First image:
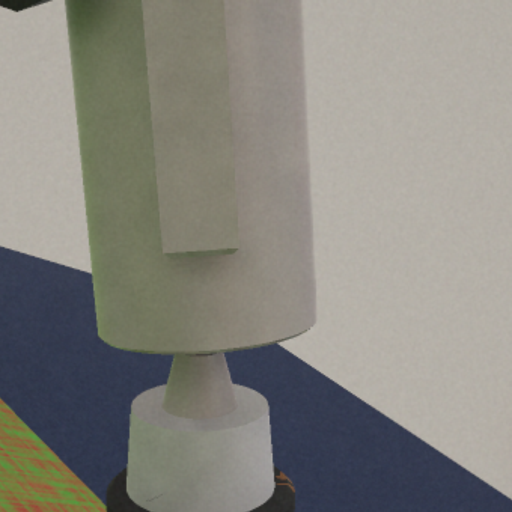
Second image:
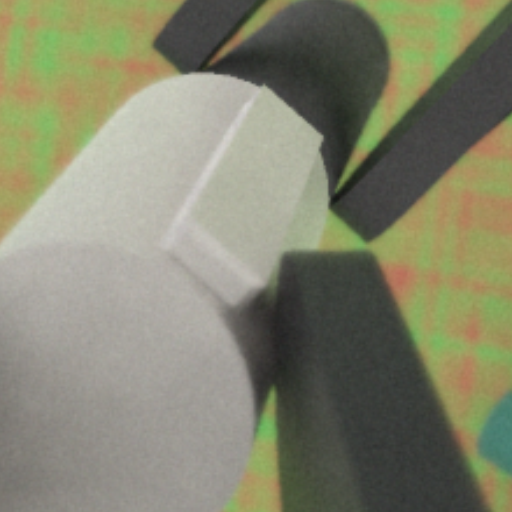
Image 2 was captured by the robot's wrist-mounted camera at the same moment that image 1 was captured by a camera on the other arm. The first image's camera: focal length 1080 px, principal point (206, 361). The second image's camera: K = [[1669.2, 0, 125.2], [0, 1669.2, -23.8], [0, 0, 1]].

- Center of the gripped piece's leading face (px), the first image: (207, 326)
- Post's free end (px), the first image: (199, 348)
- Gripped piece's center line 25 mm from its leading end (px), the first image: (184, 9)
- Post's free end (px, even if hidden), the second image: (206, 205)
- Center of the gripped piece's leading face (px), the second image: (208, 189)
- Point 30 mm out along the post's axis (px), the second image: (120, 312)
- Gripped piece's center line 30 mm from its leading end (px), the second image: (120, 343)
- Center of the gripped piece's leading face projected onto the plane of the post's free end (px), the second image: (214, 183)
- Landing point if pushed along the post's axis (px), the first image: (208, 355)

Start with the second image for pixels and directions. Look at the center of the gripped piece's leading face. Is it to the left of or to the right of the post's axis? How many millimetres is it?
Right, 0.6 mm

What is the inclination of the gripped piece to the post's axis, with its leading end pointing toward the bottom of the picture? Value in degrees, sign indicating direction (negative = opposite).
-6

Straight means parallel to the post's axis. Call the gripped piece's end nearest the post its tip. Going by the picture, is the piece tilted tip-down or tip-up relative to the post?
tip-up

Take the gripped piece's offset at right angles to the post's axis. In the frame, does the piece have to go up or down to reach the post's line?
It has to go down in the frame.

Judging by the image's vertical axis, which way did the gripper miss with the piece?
Up
